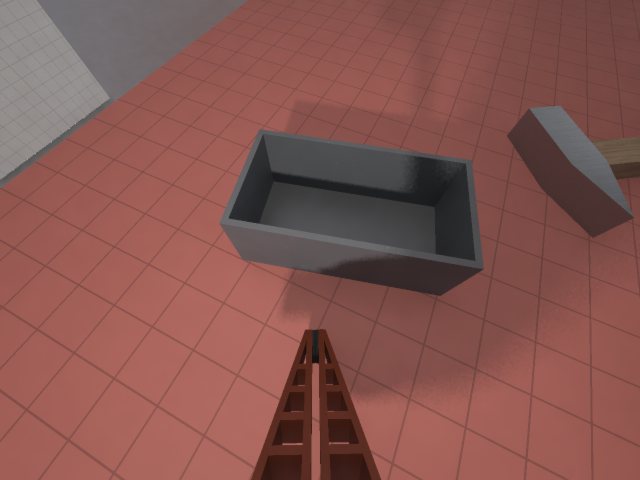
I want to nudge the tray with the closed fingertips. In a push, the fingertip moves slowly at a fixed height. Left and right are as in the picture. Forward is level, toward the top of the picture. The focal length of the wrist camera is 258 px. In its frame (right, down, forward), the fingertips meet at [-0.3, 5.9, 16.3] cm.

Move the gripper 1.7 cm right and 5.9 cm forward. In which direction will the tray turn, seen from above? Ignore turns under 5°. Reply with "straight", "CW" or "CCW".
straight

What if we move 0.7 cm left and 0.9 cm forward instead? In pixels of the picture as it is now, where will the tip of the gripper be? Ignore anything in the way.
[304, 319]
